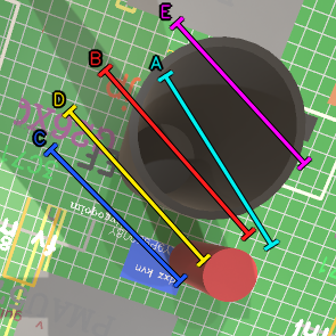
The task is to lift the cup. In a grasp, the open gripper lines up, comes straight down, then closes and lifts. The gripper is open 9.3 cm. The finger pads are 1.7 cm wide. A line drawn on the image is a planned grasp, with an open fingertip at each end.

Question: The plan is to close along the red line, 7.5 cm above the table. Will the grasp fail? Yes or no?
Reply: No
